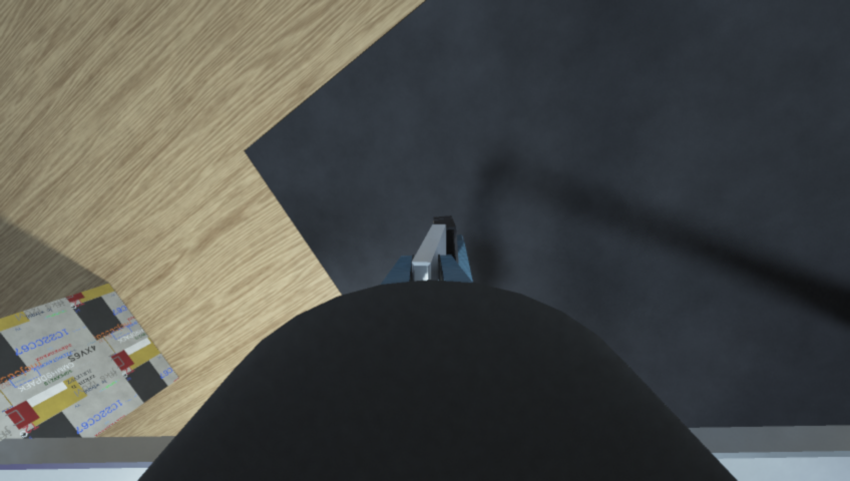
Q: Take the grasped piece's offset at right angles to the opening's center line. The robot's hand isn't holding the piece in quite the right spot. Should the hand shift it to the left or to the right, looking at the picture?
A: It should shift it to the right.
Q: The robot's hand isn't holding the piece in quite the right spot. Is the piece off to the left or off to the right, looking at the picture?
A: It's off to the left.
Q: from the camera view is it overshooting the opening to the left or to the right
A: to the left
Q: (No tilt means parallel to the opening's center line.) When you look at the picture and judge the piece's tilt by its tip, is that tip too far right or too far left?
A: The tip is too far right.
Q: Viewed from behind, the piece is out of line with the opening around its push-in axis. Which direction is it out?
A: Clockwise
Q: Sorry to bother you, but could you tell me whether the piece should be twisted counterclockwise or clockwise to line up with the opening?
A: Counterclockwise
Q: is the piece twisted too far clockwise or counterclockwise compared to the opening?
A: clockwise
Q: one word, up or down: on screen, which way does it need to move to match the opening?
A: down
